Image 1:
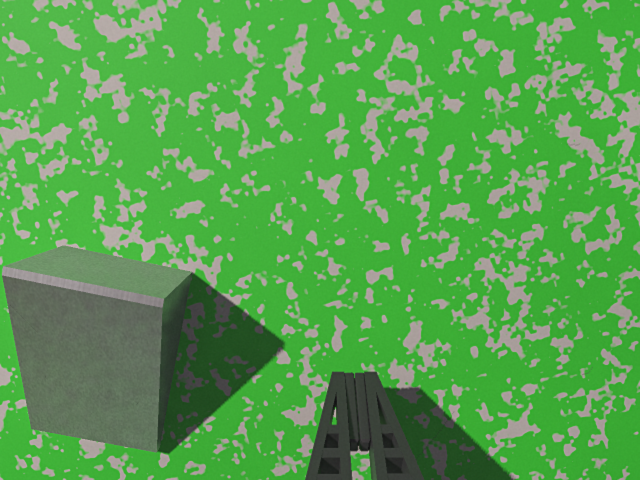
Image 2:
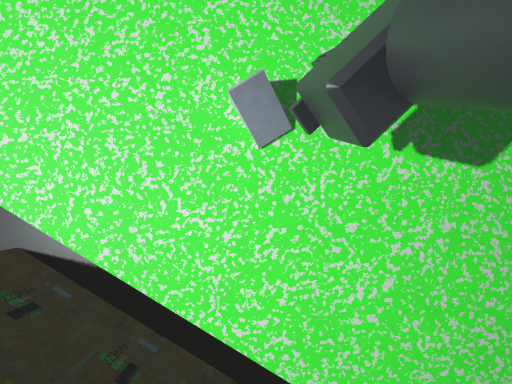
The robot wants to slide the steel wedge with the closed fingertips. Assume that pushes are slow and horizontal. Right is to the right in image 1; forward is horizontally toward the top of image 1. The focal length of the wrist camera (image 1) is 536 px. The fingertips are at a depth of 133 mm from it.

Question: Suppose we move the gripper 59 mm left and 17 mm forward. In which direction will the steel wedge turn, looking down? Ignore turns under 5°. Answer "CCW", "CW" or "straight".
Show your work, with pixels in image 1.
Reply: The push goes from [353, 377] to [110, 311].
In image 1, it goes mostly left.
The center of mass is at [103, 337]. Projected to the push's height, it's at [95, 343].
The push's line passes above the center of mass.
Pushing left, above the center of mass, turns it counterclockwise.
Answer: CCW
